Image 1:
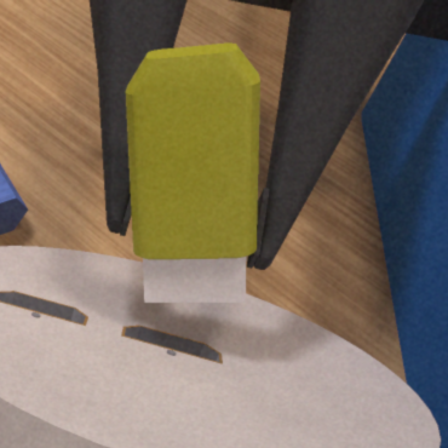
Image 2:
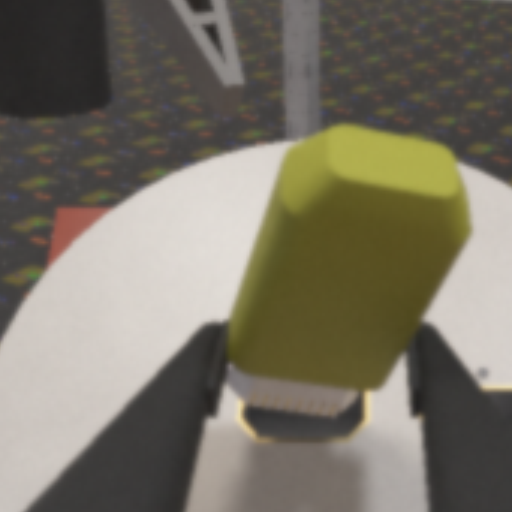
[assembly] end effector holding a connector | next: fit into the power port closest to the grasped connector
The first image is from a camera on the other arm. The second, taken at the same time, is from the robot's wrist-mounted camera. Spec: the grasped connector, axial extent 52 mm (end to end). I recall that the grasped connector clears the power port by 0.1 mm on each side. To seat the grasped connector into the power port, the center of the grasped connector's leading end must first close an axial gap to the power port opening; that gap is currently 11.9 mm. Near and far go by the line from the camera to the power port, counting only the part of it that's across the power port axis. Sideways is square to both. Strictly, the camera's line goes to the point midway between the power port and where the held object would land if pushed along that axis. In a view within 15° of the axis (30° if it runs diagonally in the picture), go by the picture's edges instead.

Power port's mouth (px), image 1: [171, 341]
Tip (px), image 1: [194, 294]
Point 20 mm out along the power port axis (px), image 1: [198, 257]
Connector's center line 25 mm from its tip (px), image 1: [192, 184]
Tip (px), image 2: [290, 388]
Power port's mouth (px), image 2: [303, 413]
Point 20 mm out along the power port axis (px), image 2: [297, 364]
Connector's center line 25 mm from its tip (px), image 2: [333, 292]
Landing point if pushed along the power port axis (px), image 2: [294, 415]
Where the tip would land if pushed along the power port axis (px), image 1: [178, 343]
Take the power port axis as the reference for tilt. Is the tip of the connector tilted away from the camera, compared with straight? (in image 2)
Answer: No
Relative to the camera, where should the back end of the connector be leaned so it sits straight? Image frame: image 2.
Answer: Toward the camera
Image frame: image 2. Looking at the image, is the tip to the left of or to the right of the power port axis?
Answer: Left
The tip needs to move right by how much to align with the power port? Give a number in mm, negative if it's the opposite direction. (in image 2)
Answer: 1.6
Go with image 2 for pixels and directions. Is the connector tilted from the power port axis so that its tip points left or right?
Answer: Left
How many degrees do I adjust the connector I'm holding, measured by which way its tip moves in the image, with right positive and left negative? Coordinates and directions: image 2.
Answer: 18°
